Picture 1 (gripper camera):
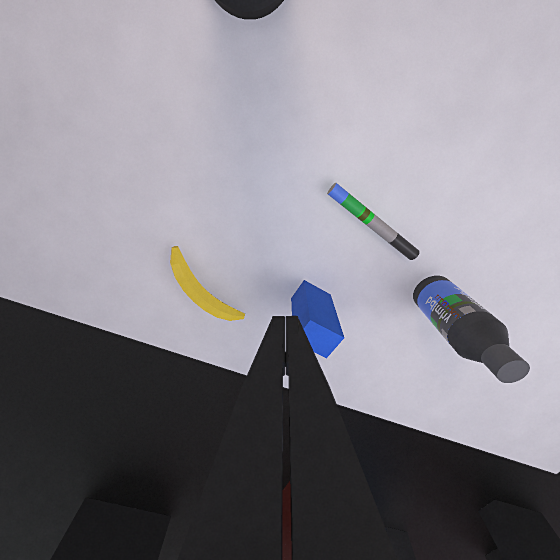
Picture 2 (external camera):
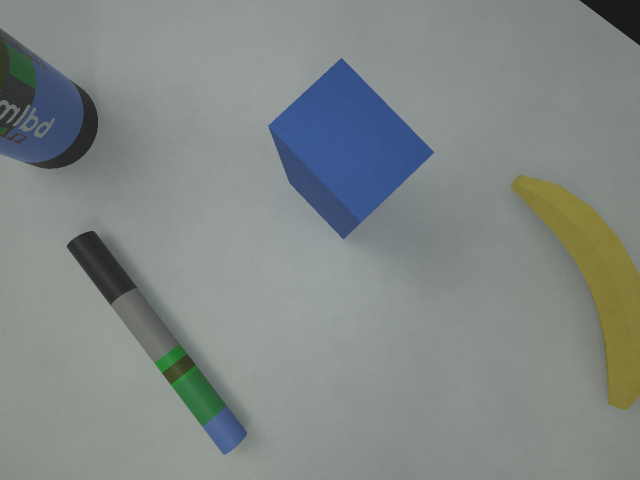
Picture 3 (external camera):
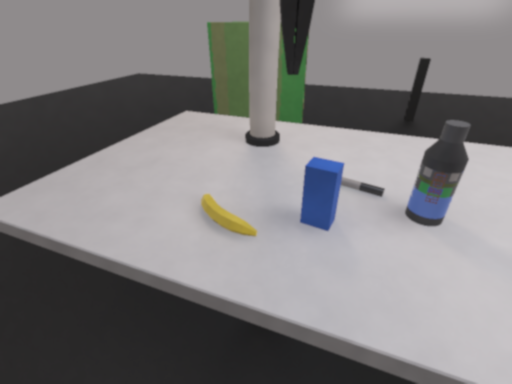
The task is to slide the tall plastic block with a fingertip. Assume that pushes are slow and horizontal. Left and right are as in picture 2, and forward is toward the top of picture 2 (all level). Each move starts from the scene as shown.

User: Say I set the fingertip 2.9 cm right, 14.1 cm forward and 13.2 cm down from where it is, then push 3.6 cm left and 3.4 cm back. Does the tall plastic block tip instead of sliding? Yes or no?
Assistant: Yes

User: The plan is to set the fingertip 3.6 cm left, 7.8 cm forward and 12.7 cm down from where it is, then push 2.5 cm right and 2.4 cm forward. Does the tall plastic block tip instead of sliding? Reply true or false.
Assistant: true
